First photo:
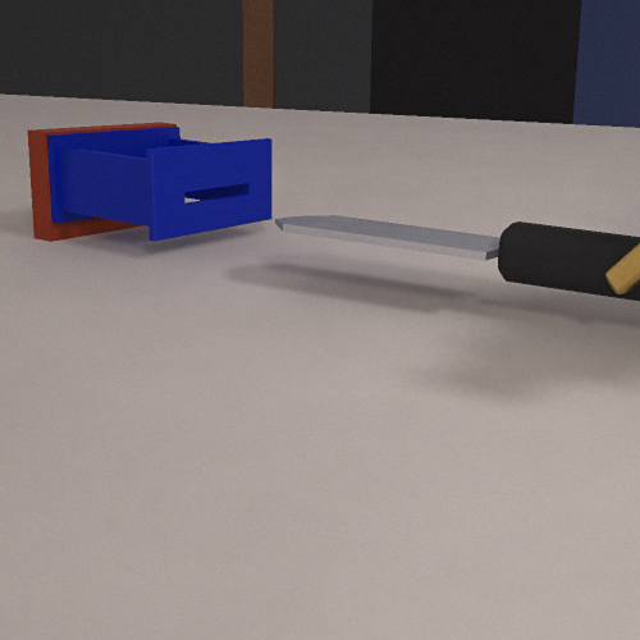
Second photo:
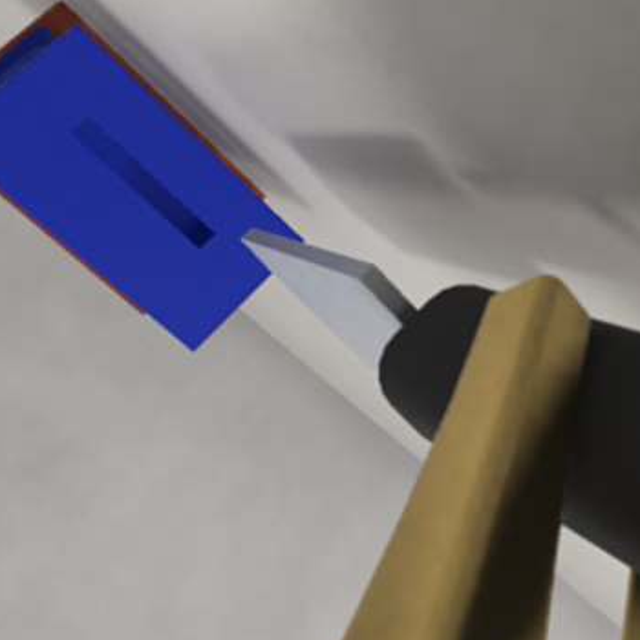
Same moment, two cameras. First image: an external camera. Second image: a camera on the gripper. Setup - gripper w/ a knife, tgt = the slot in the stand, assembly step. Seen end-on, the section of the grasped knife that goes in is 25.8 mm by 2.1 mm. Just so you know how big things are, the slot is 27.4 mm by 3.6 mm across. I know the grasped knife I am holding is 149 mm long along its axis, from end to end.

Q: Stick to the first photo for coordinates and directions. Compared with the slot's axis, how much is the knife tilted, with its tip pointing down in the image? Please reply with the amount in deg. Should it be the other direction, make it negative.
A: 1
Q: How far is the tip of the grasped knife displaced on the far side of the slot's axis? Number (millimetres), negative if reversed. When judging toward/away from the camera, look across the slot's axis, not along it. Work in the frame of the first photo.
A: -17.1
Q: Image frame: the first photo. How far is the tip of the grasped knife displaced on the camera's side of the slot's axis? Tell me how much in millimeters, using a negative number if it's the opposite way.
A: 17.1
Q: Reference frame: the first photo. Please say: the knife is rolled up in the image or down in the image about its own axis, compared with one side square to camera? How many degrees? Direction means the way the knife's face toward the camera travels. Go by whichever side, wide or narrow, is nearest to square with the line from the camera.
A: 9° down
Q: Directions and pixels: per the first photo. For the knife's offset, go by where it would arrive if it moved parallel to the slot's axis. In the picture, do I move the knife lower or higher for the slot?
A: Move it higher in the picture.
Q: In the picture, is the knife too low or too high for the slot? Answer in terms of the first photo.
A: It's too low in the picture.
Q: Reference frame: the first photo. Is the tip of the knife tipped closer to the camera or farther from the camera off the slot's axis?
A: closer
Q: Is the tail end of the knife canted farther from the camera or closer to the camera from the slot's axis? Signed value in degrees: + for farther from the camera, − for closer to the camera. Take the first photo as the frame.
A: 5
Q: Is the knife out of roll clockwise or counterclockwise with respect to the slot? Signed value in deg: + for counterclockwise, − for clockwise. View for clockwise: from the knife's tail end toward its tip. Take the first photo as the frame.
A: -3
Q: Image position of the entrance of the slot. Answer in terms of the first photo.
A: (218, 193)
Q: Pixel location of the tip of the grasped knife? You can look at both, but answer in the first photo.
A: (284, 219)
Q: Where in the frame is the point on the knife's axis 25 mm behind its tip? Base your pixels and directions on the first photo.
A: (366, 230)
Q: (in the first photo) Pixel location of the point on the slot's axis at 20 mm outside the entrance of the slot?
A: (271, 201)
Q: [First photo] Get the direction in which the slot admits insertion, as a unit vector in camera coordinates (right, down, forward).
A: [-0.89, -0.17, 0.42]
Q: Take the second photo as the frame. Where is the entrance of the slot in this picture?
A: (145, 184)
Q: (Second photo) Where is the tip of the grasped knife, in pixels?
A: (298, 293)
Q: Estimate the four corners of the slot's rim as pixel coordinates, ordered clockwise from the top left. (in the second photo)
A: (69, 132), (88, 116), (216, 233), (199, 249)
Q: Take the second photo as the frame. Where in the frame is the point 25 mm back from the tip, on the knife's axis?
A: (345, 314)
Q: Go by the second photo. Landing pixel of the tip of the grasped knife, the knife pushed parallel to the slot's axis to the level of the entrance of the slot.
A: (227, 255)
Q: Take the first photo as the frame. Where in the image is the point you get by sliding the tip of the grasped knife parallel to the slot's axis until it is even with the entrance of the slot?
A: (174, 201)
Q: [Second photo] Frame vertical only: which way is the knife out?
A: Toward the bottom
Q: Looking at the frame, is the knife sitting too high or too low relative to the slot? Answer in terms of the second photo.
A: Too low
